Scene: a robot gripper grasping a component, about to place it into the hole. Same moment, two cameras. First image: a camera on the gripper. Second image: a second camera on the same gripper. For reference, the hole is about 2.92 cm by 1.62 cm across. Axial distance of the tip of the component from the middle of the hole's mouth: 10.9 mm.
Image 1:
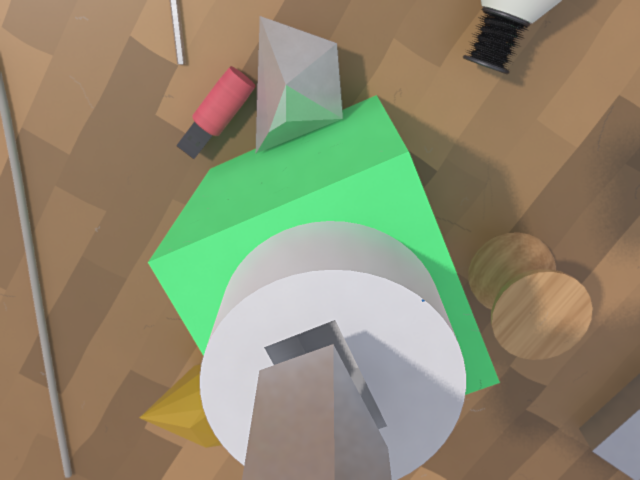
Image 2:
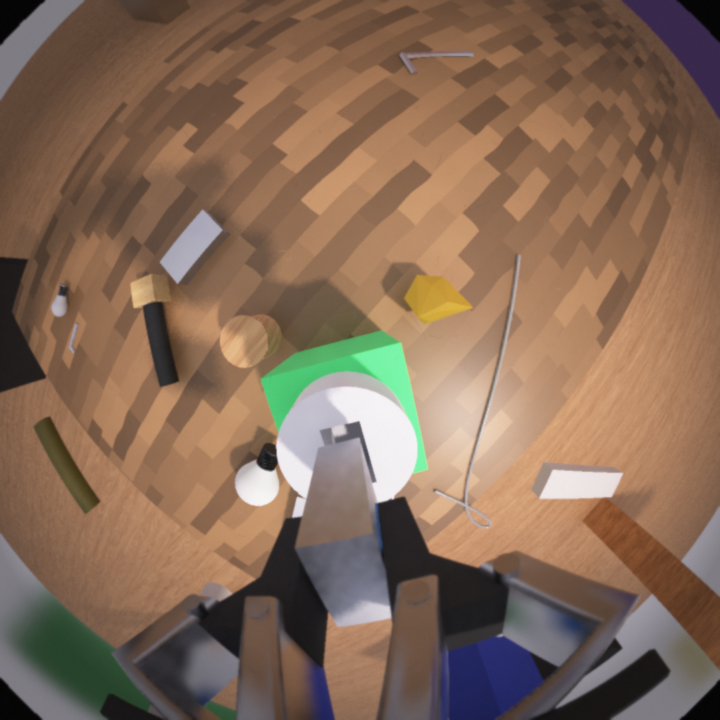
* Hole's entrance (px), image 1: (327, 387)
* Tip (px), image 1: (326, 410)
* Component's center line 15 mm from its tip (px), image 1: (325, 469)
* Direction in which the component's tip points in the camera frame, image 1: [0.01, -0.46, 0.89]
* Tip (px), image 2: (349, 476)
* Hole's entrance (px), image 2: (349, 457)
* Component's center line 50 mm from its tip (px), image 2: (352, 569)
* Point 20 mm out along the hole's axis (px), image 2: (348, 484)
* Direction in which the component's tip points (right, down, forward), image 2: [-0.05, -0.08, 1.00]
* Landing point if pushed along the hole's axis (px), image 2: (349, 462)
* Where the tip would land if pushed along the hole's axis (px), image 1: (325, 378)
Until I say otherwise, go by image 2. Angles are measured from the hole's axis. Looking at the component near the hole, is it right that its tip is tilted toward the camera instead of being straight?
No
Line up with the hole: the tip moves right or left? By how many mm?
0.0 mm
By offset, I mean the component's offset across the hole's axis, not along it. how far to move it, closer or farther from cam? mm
closer, 2.3 mm
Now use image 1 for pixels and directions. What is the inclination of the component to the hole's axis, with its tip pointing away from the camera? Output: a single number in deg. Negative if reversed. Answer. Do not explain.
-5
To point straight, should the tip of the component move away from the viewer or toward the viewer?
away
